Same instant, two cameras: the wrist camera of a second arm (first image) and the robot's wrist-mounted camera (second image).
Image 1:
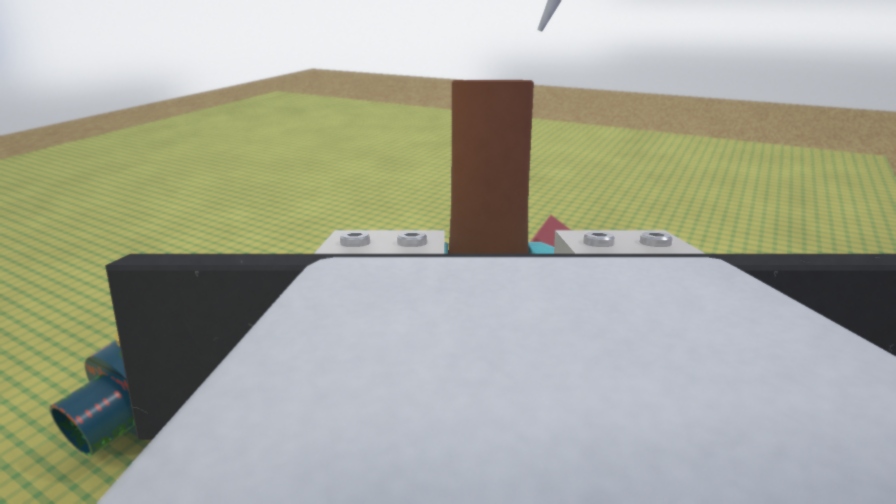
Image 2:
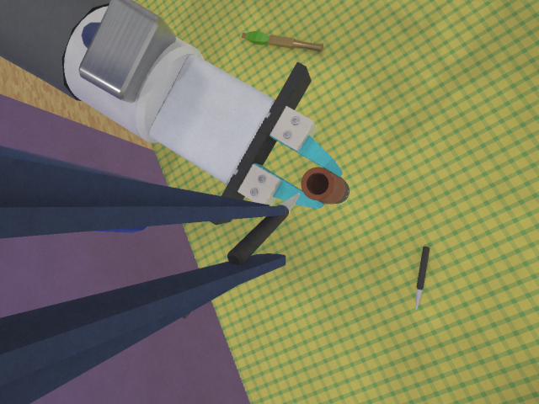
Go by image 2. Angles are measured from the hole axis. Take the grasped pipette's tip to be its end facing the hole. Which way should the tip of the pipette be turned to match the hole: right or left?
Left

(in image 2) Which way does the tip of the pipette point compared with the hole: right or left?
Right

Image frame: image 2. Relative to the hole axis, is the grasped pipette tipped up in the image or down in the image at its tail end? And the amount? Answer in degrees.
22° down

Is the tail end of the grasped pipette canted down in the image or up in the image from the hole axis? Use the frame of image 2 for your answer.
down

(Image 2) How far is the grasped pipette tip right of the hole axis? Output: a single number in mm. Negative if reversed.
-6.9

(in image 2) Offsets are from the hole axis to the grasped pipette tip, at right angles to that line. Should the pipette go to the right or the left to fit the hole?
It should go to the right.

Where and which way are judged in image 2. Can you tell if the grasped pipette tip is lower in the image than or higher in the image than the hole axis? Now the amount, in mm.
4.7 mm lower

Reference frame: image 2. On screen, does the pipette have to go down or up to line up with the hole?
Up
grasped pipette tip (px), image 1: (539, 30)
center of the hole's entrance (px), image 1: (492, 80)
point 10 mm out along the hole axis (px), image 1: (494, 20)
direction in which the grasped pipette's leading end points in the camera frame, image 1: [-0.43, 0.87, 0.25]
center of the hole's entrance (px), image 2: (317, 183)
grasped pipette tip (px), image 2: (299, 194)
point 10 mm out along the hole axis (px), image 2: (314, 182)
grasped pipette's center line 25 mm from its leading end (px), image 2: (275, 218)
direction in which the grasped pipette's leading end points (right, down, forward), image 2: [0.42, -0.38, 0.83]
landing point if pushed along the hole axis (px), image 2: (302, 194)
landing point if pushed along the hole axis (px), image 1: (537, 79)

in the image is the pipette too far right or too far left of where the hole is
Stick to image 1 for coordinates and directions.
too far right
